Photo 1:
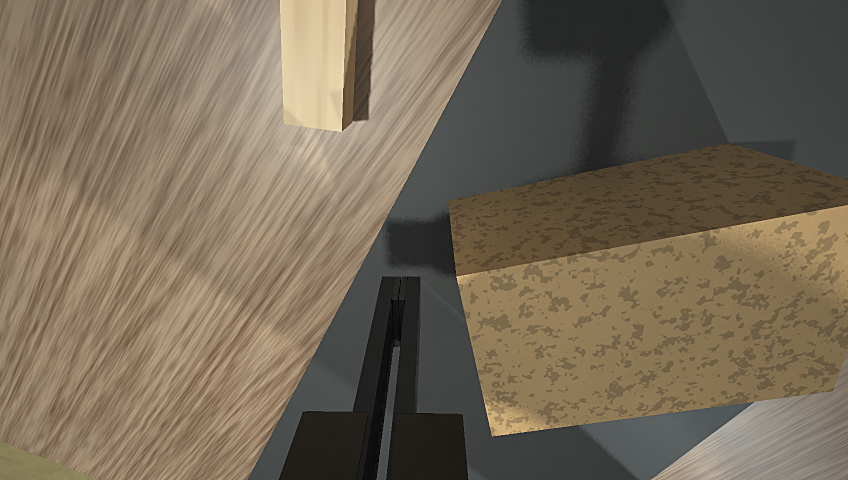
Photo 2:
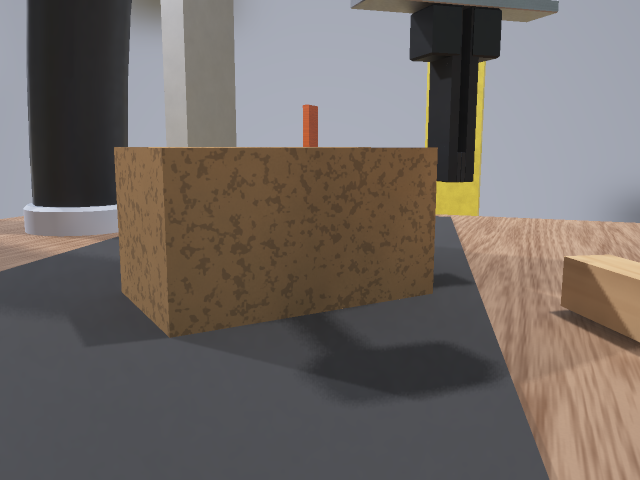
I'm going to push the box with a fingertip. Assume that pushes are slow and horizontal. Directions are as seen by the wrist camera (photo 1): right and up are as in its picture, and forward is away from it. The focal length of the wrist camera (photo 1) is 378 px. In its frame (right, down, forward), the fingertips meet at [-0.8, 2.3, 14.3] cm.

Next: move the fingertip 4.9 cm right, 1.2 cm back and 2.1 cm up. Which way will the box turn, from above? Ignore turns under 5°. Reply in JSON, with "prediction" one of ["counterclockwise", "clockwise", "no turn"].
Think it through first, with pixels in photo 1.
The push goes from [402, 299] to [539, 243].
In photo 1, it goes mostly right.
The center of mass is at [615, 283]. Projected to the push's height, it's at [635, 308].
The push's line passes above the center of mass.
Pushing right, above the center of mass, turns it clockwise.
Answer: {"prediction": "clockwise"}

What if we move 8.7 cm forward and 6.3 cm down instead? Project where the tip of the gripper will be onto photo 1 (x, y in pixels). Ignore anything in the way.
[410, 379]
